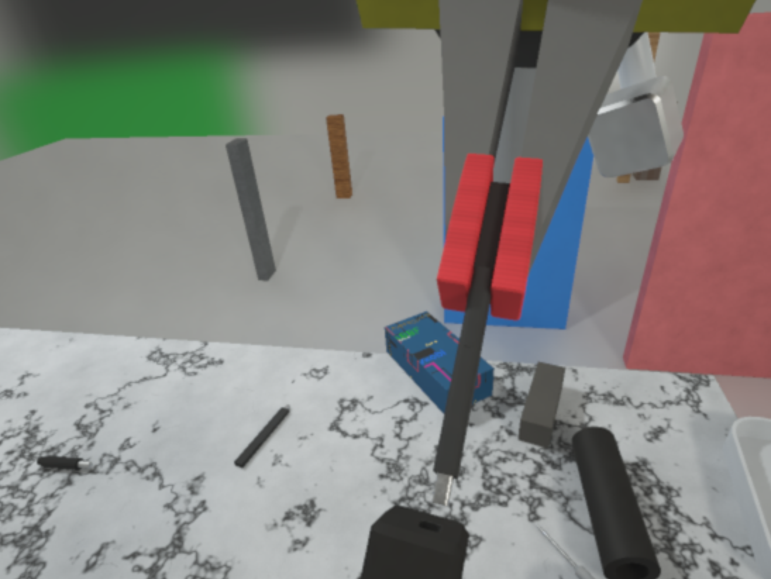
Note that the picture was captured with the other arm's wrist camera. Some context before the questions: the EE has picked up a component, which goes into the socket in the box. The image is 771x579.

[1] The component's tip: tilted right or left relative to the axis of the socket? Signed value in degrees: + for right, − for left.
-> -1

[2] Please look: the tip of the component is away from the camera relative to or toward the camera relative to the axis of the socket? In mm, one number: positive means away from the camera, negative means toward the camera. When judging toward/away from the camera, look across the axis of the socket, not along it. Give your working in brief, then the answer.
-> Tip at (440, 504), socket at (430, 525)
Gap along the axis ≈ 1.6 mm
Pushed straight in, it lands at (438, 513)
Its miss has a component of 14.4 px away from the camera
Scale that way ≈ 1.49 px/mm
Offset = 14.4 / 1.49 = 9.7 mm
Answer: +9.7

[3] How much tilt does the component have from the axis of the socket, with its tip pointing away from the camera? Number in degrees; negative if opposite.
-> -13

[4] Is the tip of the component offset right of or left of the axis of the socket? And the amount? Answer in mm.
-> 1.1 mm right

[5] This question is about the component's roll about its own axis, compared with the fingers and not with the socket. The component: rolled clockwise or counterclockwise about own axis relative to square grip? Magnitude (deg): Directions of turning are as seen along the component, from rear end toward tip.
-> Unclear from this view: probably between 22° clockwise and 8° counterclockwise. I'd look again from closer, or from another side.

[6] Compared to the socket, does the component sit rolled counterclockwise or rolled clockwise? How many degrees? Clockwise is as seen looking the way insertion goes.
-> Can't tell exactly from this view: somewhere between 7° clockwise and 24° counterclockwise. A closer look or another angle would help.

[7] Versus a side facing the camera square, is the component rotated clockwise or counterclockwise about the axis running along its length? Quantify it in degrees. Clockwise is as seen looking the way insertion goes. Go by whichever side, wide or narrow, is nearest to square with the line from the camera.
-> Unclear from this view: probably between 13° clockwise and 17° counterclockwise. A closer look or another angle would help.
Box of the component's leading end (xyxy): [431, 502, 448, 506]
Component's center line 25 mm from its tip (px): (464, 378)
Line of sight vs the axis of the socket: 75°
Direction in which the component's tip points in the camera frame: [-0.24, 0.90, -0.37]
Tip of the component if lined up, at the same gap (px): (431, 516)
